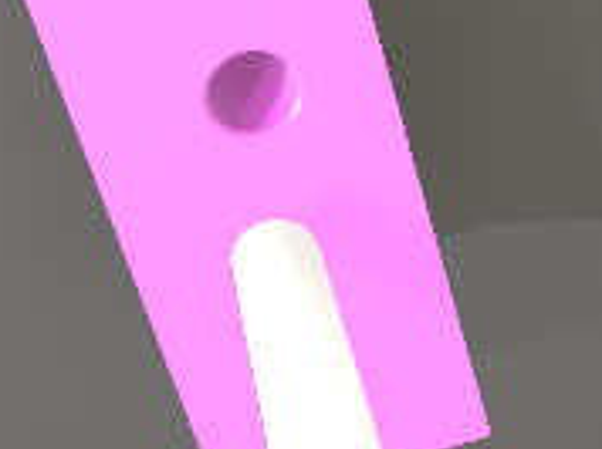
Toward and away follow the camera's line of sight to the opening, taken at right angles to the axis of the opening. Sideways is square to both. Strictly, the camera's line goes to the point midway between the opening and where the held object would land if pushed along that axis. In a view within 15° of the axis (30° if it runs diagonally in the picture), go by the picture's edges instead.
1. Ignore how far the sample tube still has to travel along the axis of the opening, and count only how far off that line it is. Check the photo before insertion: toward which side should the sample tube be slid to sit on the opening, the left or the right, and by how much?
The right, 4 mm
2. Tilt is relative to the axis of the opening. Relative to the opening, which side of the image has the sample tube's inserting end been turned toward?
Right
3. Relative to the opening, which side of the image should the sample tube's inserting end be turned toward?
Left
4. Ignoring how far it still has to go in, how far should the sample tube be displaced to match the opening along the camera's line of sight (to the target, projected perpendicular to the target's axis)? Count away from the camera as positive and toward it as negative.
-11 mm
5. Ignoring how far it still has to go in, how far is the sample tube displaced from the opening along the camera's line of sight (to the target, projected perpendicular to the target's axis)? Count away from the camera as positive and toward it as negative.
+11 mm
